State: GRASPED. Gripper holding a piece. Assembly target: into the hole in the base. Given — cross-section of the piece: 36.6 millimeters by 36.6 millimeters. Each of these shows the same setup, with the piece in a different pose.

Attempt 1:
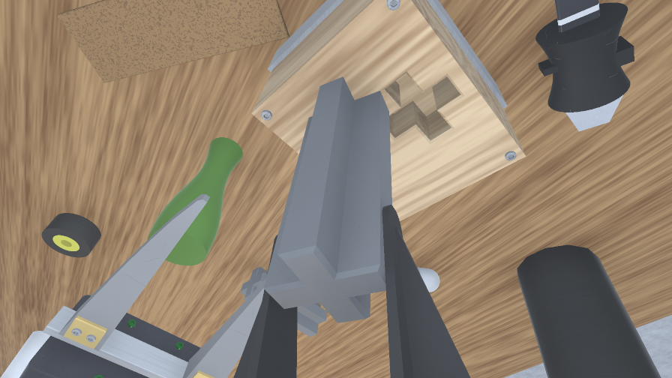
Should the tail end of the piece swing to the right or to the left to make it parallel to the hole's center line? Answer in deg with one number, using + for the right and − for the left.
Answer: 0
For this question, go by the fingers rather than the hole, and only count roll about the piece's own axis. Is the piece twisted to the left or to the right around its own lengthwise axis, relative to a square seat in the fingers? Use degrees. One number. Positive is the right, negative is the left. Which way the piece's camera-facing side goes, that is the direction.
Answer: 0
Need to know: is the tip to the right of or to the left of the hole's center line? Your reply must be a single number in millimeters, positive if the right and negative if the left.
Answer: -33
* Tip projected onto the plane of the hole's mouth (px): [348, 111]
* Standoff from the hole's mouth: 2 mm

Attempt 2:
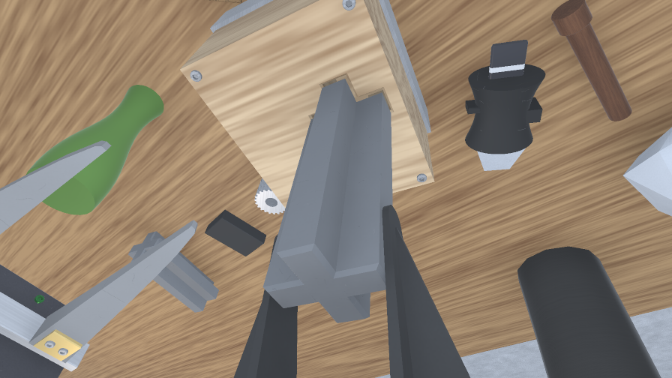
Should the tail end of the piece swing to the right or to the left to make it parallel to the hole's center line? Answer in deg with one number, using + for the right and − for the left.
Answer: 0
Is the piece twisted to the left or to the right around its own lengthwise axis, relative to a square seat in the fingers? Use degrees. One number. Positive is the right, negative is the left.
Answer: 0
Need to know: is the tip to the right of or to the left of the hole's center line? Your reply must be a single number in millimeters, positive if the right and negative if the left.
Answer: 0
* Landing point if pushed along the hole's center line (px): [350, 113]
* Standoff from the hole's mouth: 1 mm

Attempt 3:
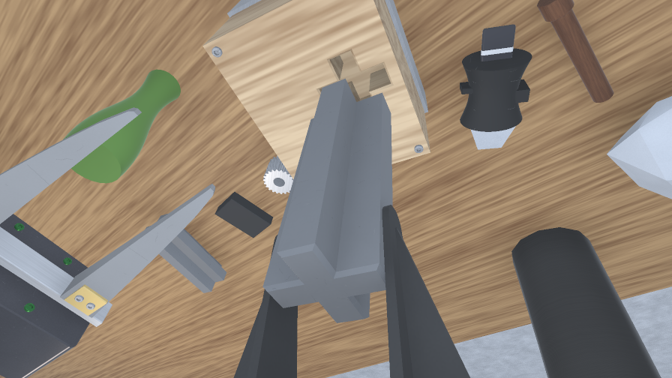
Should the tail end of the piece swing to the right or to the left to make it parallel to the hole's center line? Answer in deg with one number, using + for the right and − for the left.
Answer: 0
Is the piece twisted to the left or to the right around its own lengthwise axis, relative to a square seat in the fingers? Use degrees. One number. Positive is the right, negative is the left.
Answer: 0
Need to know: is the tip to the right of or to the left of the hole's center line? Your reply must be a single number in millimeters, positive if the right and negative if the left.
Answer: 0
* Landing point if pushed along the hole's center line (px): [354, 87]
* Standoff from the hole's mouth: 29 mm

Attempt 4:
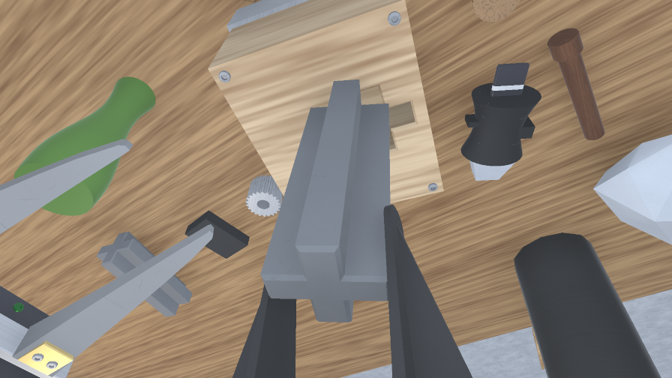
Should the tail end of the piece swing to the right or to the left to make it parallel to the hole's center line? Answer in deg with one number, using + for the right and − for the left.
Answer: 5
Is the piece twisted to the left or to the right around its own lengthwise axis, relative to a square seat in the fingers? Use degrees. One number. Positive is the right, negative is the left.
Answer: 19
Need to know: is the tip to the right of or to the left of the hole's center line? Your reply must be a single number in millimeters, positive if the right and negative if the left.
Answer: -12
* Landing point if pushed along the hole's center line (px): [350, 112]
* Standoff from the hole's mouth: 2 mm

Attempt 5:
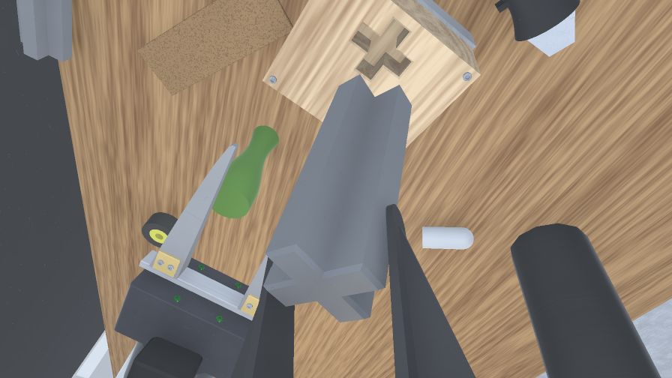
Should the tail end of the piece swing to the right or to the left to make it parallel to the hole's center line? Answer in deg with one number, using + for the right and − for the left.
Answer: 3
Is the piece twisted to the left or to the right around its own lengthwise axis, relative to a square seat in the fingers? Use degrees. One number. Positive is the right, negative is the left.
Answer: -10
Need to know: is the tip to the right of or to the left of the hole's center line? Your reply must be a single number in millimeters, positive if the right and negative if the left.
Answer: 1
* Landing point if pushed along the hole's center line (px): [381, 58]
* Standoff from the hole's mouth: 69 mm

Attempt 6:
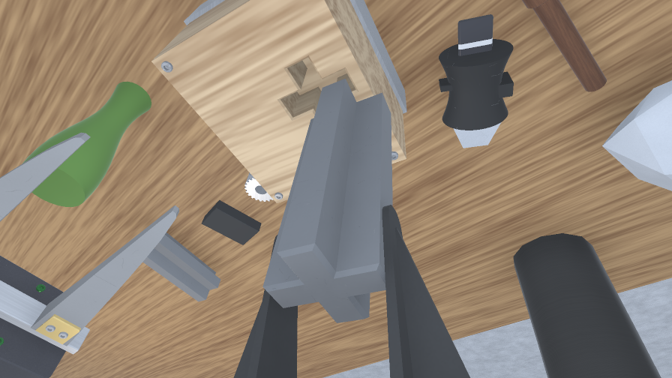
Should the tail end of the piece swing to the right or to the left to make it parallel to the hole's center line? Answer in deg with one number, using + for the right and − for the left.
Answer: 1
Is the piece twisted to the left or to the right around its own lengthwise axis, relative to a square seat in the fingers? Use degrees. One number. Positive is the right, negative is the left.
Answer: 0
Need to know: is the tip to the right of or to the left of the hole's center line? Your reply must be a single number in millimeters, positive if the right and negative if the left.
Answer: 18
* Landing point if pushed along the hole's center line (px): [351, 102]
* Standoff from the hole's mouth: 12 mm

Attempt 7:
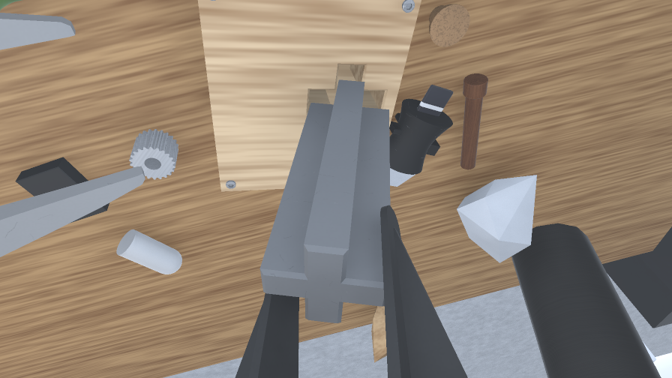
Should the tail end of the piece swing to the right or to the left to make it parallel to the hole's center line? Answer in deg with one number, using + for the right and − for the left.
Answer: 15
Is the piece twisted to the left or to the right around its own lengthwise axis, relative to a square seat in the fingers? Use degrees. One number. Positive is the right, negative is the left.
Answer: 28
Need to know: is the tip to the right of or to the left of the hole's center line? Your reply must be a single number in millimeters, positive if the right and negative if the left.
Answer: -1
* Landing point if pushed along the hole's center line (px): [346, 107]
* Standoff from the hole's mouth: 7 mm
